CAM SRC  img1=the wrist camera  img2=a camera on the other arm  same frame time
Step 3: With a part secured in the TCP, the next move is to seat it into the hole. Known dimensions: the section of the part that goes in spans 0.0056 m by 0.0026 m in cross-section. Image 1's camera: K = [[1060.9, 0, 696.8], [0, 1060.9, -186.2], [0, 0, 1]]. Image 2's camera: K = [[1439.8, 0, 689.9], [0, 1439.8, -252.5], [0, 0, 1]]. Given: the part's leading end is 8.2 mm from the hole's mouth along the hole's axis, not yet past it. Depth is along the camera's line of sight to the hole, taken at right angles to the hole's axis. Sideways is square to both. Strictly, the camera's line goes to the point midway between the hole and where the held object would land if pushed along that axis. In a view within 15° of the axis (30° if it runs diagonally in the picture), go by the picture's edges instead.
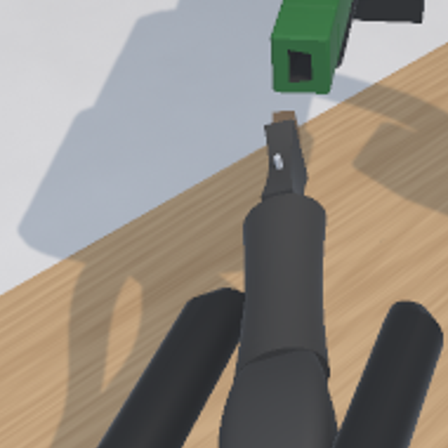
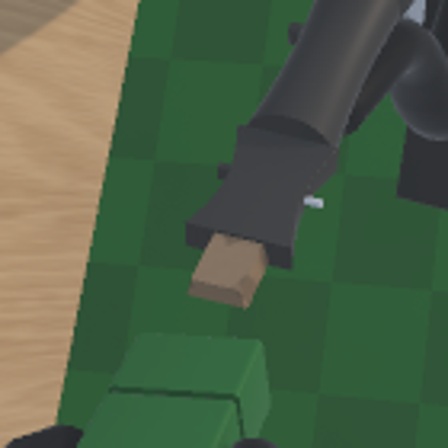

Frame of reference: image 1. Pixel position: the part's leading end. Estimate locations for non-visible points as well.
[287, 125]
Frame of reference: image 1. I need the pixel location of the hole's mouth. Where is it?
[300, 67]
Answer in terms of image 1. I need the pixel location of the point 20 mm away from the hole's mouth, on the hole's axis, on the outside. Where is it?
[265, 188]
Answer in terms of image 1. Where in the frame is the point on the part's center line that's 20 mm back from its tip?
[284, 247]
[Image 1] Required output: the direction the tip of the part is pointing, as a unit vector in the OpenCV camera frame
[-0.31, -0.44, 0.84]
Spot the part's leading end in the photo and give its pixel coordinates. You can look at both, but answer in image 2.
[216, 293]
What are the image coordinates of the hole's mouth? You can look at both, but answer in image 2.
[206, 366]
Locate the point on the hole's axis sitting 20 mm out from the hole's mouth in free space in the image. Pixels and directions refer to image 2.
[284, 203]
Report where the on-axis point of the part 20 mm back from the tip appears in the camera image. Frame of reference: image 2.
[301, 120]
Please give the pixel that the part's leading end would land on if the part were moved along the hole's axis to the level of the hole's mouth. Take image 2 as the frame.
[180, 365]
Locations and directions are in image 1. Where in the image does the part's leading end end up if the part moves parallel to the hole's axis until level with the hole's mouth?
[300, 79]
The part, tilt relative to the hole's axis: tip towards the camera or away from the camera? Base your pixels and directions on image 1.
Away
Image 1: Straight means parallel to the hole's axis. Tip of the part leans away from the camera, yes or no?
Yes
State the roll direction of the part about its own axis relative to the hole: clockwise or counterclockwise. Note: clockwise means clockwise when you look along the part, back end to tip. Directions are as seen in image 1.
Counterclockwise
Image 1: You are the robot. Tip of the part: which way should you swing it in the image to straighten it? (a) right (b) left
a
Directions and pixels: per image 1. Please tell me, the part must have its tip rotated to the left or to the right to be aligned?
To the right.
